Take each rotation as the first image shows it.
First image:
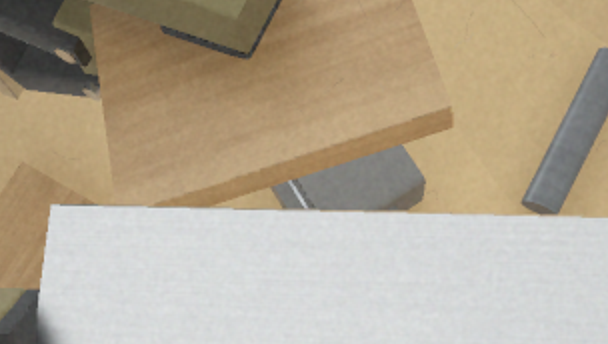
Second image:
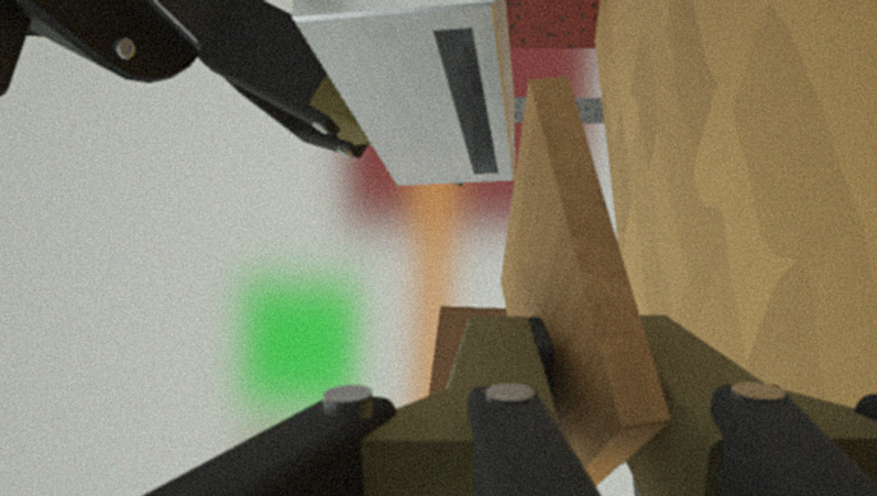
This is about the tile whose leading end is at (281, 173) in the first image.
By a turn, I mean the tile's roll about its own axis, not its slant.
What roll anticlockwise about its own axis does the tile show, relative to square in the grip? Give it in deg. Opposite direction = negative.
3

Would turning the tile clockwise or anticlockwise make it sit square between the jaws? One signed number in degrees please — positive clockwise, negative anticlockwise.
3

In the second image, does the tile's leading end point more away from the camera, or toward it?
away
